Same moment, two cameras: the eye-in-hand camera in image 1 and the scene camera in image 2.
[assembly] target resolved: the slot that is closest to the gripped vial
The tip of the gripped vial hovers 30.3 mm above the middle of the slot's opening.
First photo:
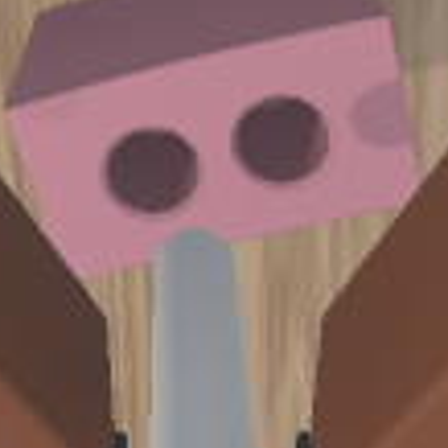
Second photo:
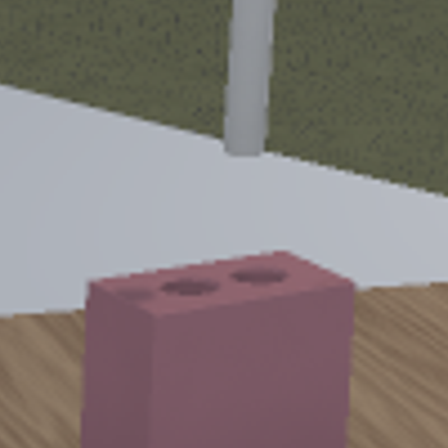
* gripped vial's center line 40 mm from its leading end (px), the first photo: x=202, y=427
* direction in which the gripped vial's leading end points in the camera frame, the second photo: [-0.09, 0.98, 0.18]
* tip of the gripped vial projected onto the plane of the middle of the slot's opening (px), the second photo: x=237, y=275
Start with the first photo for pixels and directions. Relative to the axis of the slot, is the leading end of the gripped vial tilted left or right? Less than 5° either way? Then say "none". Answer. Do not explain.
none
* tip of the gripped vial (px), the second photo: x=243, y=152
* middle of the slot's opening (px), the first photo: x=153, y=173
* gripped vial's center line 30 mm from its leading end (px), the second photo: x=252, y=29
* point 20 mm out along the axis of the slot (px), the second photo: x=261, y=193
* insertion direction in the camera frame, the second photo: [-0.06, 0.99, 0.15]
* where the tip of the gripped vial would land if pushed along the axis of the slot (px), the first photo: x=187, y=172
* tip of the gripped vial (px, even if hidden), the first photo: x=193, y=260
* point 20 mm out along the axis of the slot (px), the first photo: x=153, y=228
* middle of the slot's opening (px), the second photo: x=257, y=274
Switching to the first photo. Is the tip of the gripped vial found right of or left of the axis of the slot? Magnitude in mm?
right, 5 mm
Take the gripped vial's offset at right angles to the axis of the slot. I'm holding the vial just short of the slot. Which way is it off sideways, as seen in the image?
Right.
